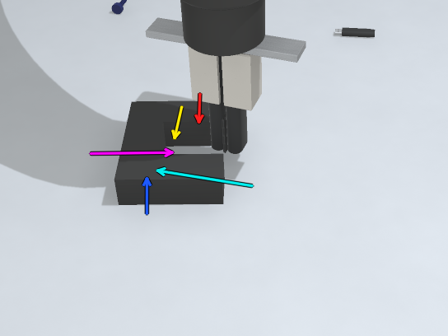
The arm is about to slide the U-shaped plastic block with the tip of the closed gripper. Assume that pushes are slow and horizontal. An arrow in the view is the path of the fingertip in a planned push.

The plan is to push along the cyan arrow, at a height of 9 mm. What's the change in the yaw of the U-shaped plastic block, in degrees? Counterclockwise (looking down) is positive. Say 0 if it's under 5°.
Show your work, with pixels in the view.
The push goes from (252, 185) to (157, 170).
In the view, it goes mostly left.
The center of mass is at (168, 150).
The push's line passes below the center of mass.
Pushing left, below the center of mass, turns it clockwise.
Answer: -36
